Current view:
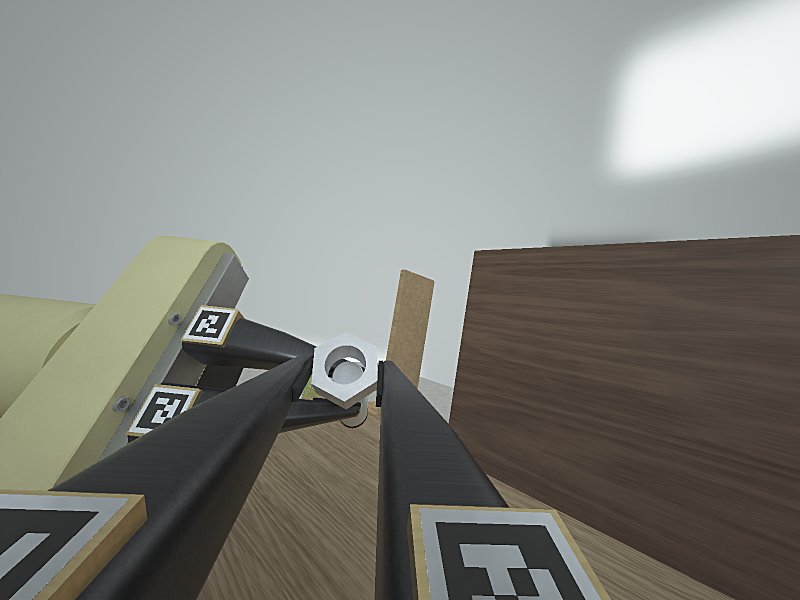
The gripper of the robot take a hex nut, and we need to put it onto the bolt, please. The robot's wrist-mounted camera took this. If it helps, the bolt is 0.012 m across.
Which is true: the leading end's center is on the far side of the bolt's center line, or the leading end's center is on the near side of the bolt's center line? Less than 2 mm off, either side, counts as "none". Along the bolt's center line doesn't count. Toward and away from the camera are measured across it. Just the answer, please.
near side
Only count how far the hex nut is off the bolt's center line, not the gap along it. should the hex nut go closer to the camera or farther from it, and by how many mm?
farther from the camera, 2.9 mm
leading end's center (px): (347, 375)
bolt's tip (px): (348, 375)
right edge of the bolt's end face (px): (363, 372)
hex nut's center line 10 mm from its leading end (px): (345, 364)
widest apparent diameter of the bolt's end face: 32 px
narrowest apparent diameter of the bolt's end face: 30 px
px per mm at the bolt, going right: 2.8
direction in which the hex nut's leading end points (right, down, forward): [-0.11, 0.56, 0.82]
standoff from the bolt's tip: 9.6 mm
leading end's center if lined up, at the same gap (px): (346, 366)
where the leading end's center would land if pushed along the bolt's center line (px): (348, 383)
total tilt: 0°
